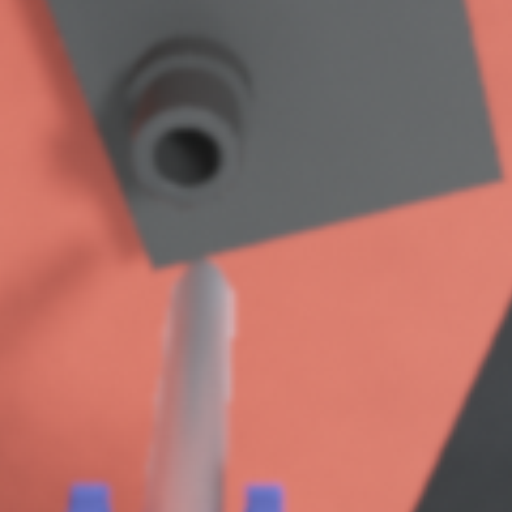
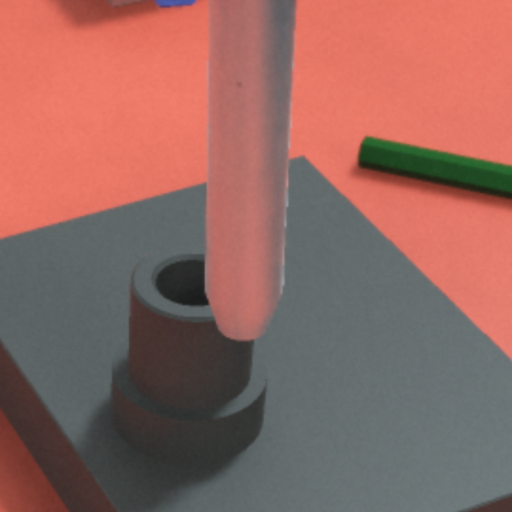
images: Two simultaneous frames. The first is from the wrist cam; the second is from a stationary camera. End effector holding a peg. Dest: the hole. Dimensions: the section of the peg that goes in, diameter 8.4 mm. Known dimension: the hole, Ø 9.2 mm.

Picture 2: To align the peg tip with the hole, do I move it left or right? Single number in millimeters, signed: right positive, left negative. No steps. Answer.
-5.8
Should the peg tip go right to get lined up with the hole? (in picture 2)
No
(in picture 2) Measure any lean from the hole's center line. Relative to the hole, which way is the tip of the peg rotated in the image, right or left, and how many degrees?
Right, 2 degrees
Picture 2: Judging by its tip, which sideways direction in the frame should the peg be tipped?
Left
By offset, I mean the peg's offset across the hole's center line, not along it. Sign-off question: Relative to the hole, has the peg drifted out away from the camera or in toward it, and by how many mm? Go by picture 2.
In toward the camera, 14.5 mm
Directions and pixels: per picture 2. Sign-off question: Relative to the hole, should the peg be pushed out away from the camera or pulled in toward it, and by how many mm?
Out away from the camera, 14.5 mm
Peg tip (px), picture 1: [202, 277]
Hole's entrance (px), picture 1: [186, 159]
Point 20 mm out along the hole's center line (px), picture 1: [182, 238]
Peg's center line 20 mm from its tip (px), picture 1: [195, 368]
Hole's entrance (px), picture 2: [194, 279]
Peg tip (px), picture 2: [242, 324]
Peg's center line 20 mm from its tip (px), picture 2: [247, 172]
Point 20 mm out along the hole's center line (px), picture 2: [202, 136]
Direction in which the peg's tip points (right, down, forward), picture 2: [0.06, 0.77, 0.64]
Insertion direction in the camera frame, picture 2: [0.02, 0.76, 0.65]
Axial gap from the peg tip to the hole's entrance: 5.1 mm
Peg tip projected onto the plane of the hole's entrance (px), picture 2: [239, 360]
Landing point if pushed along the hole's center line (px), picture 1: [202, 256]
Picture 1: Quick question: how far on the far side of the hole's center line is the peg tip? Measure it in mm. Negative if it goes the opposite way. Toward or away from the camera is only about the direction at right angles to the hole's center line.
15.3
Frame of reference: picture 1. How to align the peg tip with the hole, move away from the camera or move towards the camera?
Towards
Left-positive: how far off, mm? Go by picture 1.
-2.6 mm
